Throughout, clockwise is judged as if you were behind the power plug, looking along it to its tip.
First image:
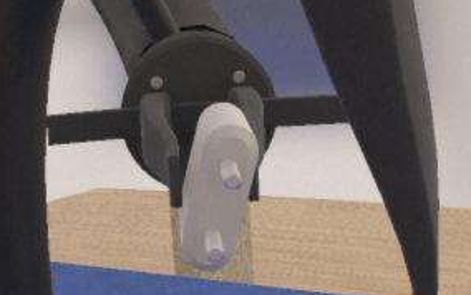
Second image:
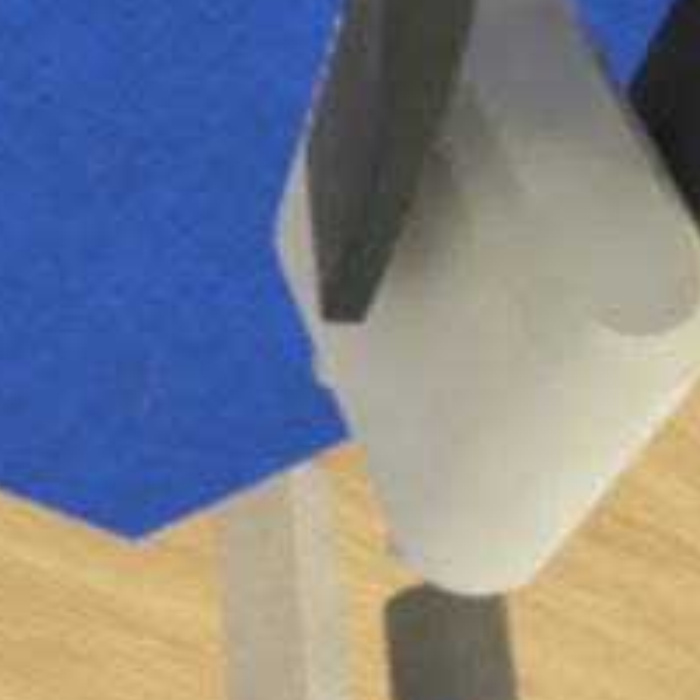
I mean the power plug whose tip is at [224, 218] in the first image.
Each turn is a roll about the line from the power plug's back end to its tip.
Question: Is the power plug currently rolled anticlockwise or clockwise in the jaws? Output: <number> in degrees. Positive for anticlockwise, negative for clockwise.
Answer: 16
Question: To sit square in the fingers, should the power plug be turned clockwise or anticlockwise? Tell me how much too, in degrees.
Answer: 16° clockwise
